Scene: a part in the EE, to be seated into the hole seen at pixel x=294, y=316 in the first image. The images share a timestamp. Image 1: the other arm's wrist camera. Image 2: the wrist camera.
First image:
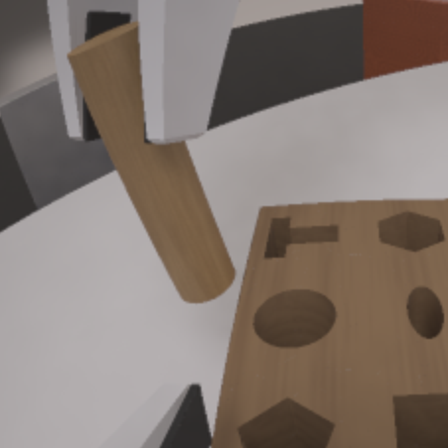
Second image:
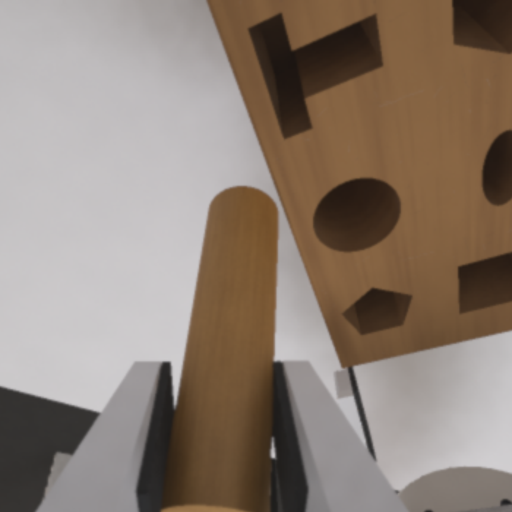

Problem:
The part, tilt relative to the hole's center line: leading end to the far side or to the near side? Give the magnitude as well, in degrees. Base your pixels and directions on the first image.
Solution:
Far side, 1°

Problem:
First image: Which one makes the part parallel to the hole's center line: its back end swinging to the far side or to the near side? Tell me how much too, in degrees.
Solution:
Far side, 1°

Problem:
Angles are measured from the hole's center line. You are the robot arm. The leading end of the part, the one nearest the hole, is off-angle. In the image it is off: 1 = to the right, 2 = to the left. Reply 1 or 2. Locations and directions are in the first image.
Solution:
1

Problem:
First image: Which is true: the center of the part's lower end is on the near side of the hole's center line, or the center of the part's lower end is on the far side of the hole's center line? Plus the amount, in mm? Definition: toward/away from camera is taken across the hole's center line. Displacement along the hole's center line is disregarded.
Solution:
Far side, 23.9 mm

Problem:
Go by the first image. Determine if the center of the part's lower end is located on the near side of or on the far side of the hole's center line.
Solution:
Far side
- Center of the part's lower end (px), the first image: (206, 281)
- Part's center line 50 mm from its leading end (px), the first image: (149, 152)
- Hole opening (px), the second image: (356, 217)
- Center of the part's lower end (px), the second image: (243, 216)
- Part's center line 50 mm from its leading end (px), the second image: (229, 360)
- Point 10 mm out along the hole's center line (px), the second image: (362, 238)
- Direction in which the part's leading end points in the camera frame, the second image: [0.08, -0.83, 0.56]
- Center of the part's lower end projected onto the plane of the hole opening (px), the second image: (243, 208)
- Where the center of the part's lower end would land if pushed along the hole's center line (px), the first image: (209, 290)
